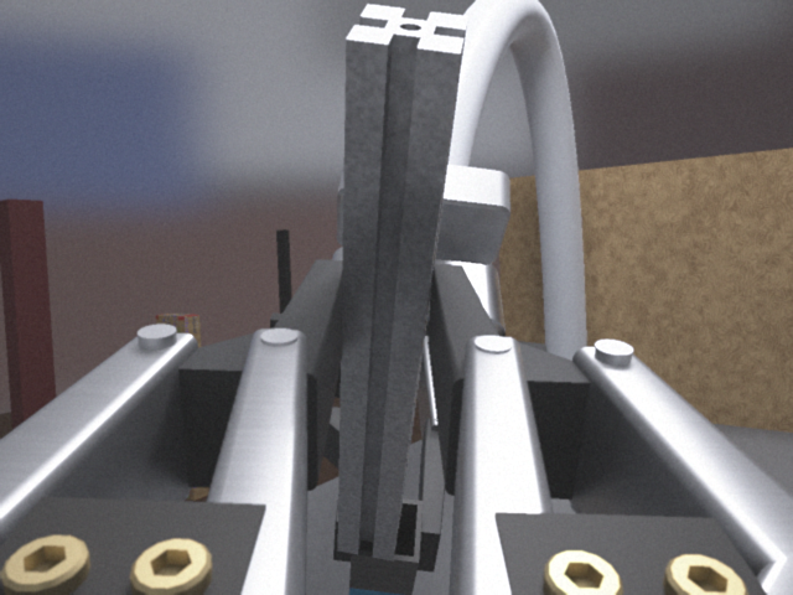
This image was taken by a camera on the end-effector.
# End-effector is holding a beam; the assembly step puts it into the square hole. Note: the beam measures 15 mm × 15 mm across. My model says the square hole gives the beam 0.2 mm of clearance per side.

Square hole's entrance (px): (388, 526)
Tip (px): (370, 530)
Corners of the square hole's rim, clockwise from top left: (364, 498), (417, 504), (414, 556), (357, 549)
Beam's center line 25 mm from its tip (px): (374, 478)
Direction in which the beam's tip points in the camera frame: [-0.07, 0.75, 0.66]
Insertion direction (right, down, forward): [-0.07, 0.73, 0.68]
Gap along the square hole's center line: 0.5 mm
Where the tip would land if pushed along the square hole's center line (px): (370, 531)
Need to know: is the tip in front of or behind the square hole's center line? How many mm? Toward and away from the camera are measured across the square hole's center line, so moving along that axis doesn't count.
1.9 mm in front
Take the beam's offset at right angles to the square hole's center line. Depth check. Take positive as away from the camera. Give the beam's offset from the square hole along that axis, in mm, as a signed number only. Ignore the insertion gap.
-1.9
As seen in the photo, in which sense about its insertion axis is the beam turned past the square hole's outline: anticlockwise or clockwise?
clockwise
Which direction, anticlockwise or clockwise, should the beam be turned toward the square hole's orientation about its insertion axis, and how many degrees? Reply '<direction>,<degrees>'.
anticlockwise,4
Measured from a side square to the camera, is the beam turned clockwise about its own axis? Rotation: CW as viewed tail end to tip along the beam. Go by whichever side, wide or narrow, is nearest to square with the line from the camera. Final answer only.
Yes
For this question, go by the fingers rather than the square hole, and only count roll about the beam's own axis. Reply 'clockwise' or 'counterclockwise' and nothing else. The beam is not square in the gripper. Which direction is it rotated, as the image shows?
clockwise
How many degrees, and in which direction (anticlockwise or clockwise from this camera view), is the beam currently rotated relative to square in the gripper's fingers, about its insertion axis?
8°, clockwise
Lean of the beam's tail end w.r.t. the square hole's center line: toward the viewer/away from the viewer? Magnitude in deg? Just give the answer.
2° away
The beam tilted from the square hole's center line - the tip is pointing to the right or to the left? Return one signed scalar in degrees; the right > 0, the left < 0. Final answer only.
0
